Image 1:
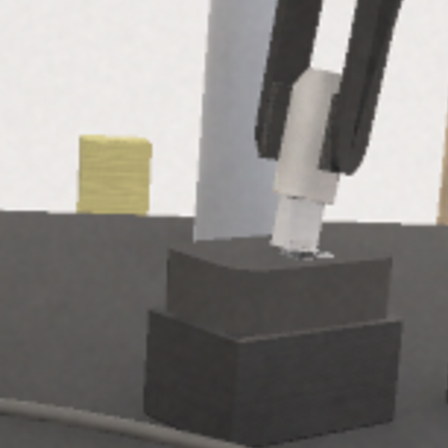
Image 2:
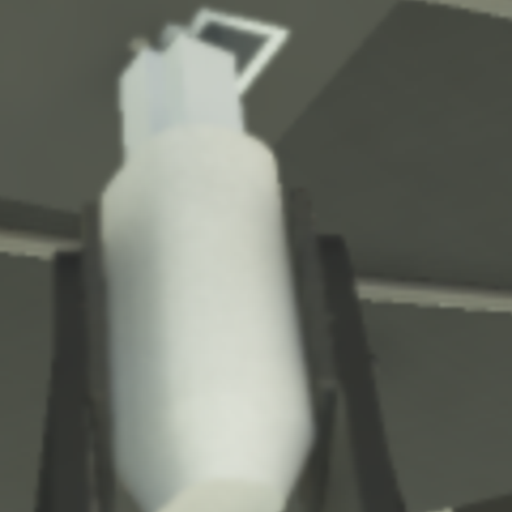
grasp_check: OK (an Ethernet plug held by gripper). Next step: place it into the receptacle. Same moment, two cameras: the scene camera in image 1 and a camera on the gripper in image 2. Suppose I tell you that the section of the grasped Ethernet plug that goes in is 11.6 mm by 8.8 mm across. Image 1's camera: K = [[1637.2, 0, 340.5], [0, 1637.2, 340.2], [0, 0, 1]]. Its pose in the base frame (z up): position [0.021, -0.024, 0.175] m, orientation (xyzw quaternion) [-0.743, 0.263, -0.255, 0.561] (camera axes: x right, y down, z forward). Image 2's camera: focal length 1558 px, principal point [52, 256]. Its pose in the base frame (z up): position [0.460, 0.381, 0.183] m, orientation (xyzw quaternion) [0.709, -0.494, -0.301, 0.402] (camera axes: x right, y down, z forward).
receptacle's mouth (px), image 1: [307, 254]
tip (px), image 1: [293, 249]
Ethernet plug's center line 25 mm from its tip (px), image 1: [309, 165]
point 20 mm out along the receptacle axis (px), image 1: [312, 187]
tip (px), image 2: [177, 78]
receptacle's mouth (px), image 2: [215, 61]
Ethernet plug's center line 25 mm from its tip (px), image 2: [194, 261]
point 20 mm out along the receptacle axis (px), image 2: [220, 224]
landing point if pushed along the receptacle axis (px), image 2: [177, 69]
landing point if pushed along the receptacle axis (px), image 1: [292, 253]
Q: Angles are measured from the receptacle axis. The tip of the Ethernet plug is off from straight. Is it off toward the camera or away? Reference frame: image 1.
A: toward
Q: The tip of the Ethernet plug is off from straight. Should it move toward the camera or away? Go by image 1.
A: away
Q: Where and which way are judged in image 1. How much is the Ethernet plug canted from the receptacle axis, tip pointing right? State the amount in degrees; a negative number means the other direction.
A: -7
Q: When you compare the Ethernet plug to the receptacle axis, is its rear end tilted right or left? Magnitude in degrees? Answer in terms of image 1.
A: 7° right
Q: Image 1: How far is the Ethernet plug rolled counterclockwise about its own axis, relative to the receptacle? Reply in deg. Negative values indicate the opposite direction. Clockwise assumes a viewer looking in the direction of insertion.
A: -8
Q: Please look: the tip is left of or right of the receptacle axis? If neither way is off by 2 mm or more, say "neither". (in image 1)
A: left
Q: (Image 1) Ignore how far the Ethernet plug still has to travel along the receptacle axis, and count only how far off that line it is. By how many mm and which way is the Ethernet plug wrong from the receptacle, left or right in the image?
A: 4.2 mm left
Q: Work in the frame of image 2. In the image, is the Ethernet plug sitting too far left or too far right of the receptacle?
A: Left
